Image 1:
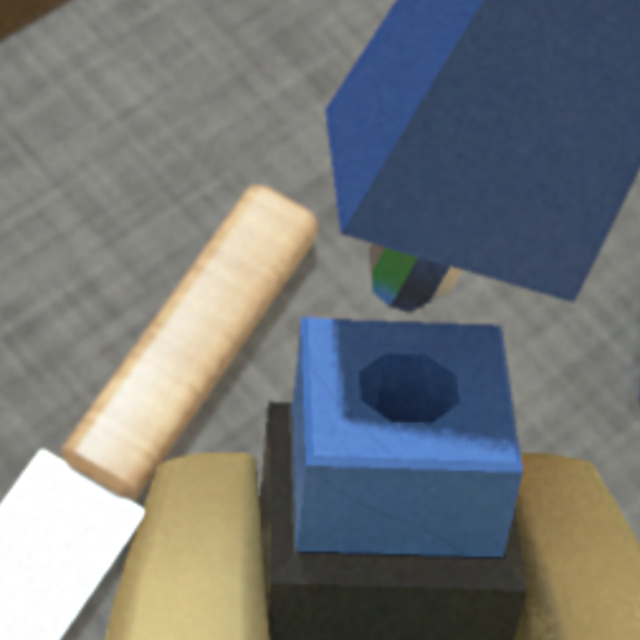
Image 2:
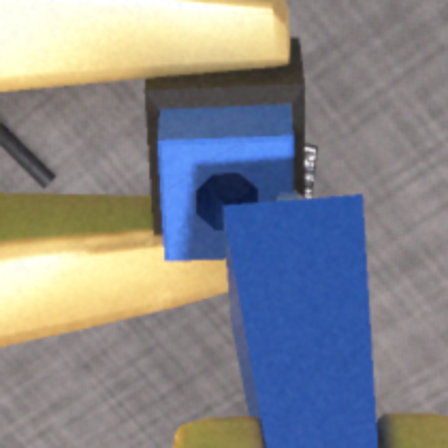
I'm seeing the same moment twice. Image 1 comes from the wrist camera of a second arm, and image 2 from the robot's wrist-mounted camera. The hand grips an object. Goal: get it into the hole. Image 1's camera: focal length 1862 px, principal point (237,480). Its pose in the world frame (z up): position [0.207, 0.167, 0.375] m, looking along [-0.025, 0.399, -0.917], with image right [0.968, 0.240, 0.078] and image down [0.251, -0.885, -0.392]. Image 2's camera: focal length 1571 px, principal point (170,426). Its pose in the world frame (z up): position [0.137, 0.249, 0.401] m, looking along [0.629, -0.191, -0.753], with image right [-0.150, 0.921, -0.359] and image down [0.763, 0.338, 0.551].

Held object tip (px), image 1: (397,292)
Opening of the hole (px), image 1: (408,387)
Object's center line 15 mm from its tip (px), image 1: (510,93)
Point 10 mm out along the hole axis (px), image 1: (429,259)
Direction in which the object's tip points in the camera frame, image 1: [-0.36, 0.67, 0.65]
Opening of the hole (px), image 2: (227,202)
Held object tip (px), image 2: (287,205)
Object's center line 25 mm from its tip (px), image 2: (313,415)
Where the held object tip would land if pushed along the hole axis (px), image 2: (286,193)
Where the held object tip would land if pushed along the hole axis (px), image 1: (392,324)
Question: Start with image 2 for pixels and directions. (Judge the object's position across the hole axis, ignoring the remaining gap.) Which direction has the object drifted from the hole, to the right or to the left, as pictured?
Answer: It has drifted to the right.
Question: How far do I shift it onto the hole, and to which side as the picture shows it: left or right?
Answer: 5.6 mm to the left
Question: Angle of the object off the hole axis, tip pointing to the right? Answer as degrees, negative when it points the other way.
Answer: -3
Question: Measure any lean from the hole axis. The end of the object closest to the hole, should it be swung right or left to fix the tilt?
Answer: It should be swung right.
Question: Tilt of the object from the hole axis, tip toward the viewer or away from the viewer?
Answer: Toward
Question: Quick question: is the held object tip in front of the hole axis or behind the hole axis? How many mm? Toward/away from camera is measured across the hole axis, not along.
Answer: In front, 0.6 mm
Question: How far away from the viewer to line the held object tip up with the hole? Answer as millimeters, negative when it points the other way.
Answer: 0.6
